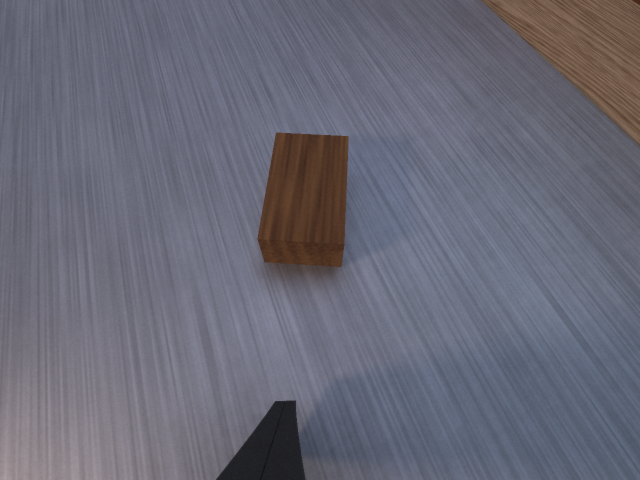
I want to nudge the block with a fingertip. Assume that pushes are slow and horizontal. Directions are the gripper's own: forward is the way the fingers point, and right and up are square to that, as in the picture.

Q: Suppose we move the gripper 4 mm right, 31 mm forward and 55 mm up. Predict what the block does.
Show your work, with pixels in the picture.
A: The push goes from (286, 429) to (303, 243).
In the picture, it goes mostly up.
The center of mass is at (307, 197). Projected to the push's height, it's at (307, 202).
The push's line passes through the center of mass.
Pushing up, through the center of mass, slides it with almost no turn.
Answer: It slides along with almost no turn.
